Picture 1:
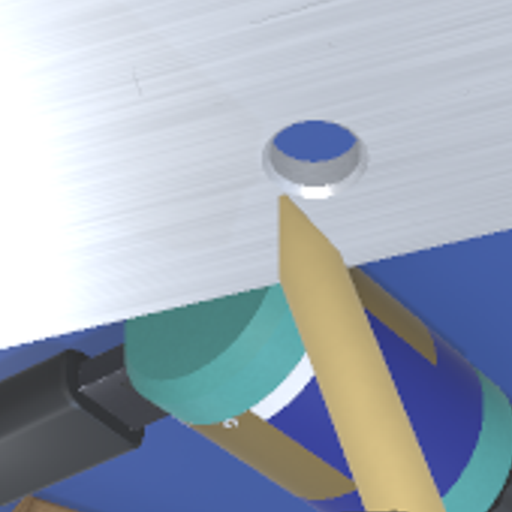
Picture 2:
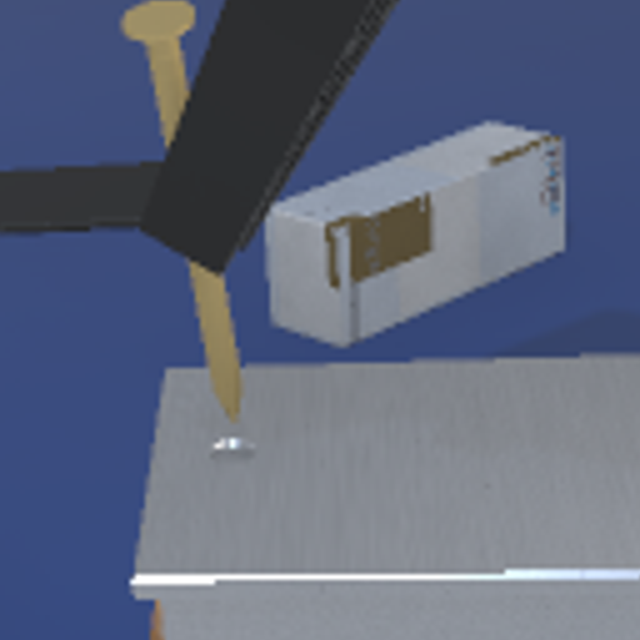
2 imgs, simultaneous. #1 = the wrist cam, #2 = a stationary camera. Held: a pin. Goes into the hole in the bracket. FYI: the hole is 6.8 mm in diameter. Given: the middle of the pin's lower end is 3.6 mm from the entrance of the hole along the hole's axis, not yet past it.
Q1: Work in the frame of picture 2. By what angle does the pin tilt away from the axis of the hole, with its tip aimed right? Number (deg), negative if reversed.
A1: 5
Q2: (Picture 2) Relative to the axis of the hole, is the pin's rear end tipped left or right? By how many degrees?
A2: Left, 5°
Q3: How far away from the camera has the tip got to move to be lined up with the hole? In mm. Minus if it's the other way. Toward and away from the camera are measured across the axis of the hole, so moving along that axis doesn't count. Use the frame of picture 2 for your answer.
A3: -2.3
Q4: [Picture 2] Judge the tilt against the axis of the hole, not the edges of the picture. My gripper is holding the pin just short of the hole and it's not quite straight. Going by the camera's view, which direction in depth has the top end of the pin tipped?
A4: Toward the camera
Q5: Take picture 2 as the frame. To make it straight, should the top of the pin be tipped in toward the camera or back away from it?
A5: It should be tipped 14 degrees back away from the camera.
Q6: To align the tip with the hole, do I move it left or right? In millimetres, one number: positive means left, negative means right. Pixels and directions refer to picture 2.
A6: 0.7
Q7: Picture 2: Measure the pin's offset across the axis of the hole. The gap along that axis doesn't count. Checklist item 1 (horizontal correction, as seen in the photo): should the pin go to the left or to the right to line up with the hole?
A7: Left
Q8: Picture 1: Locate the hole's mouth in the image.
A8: (315, 159)
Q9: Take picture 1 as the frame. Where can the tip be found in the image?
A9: (283, 197)
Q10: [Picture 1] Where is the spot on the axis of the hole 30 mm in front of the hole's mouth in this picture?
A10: (326, 499)
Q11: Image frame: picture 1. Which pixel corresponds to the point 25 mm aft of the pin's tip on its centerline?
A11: (388, 468)
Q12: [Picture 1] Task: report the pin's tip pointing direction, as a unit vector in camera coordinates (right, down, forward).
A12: [-0.32, -0.78, 0.54]
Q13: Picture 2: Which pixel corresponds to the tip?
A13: (234, 423)
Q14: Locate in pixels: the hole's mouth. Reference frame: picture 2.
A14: (232, 451)
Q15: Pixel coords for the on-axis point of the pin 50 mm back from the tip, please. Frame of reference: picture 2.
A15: (183, 152)
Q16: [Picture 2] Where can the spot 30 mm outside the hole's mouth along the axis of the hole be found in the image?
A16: (218, 269)
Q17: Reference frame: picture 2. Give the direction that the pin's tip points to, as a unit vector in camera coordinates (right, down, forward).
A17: [0.22, 0.86, 0.46]
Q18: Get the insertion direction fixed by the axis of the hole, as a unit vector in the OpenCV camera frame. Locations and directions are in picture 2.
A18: [0.11, 0.96, 0.25]
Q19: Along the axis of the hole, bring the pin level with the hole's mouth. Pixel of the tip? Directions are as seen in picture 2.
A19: (236, 444)
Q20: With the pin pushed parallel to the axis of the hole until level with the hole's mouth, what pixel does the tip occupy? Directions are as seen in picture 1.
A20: (282, 161)
